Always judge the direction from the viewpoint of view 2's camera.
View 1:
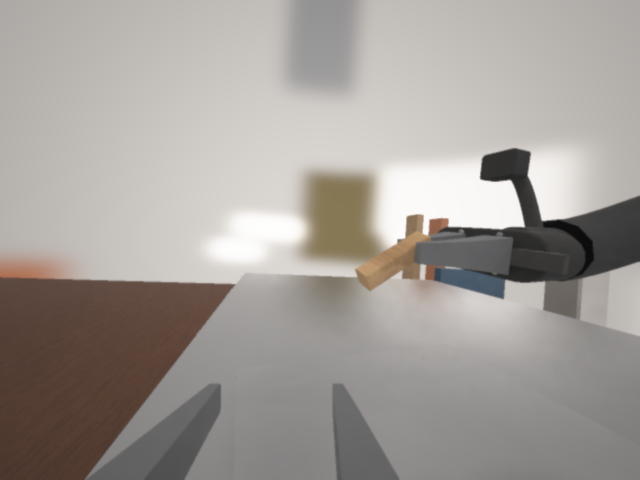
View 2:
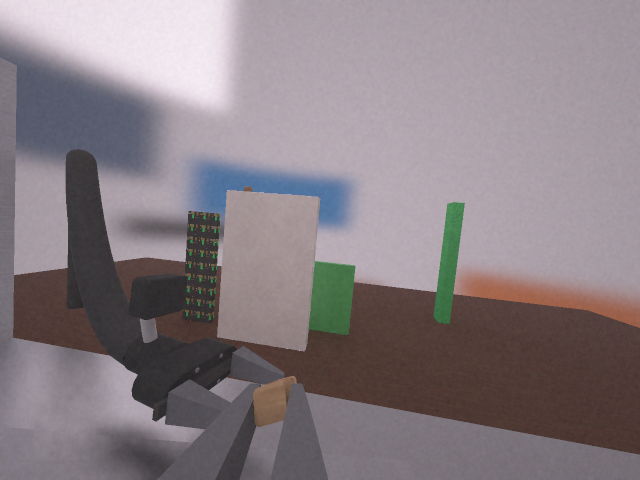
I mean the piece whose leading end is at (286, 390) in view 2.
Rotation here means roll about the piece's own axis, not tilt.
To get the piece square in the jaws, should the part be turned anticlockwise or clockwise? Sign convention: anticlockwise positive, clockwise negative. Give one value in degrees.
-12
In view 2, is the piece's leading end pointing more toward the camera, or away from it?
Away
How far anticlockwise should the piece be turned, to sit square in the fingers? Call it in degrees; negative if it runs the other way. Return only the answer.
-12
